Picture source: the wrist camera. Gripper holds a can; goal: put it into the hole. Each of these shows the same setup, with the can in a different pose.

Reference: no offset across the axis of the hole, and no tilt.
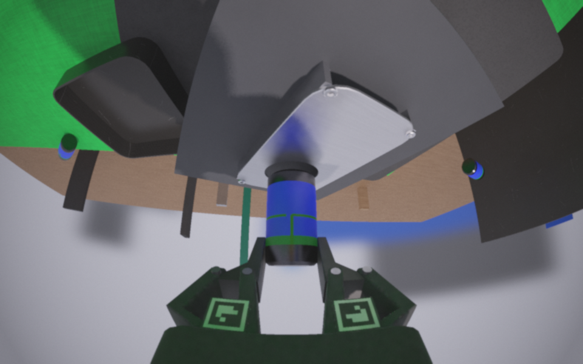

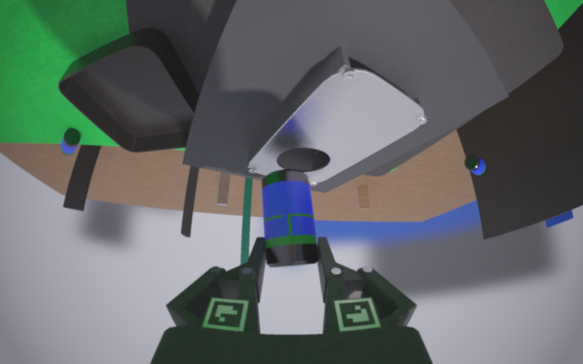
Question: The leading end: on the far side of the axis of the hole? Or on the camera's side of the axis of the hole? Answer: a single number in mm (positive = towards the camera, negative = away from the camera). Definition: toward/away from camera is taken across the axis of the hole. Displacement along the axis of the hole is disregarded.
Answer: -2.5
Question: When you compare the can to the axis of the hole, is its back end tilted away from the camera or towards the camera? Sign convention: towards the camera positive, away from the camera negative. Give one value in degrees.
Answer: 0
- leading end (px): (285, 177)
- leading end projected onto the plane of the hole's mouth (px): (285, 163)

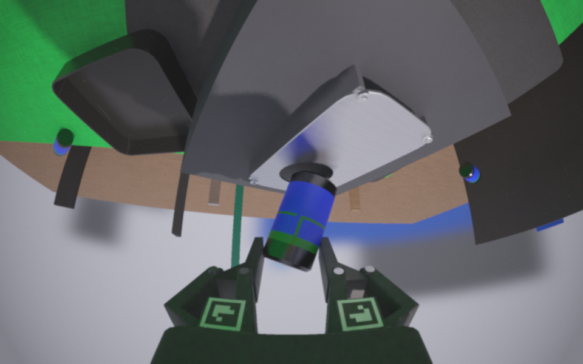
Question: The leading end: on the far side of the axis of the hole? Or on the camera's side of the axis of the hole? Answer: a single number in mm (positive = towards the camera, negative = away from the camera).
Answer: -0.8
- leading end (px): (315, 181)
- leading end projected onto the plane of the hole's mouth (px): (314, 174)
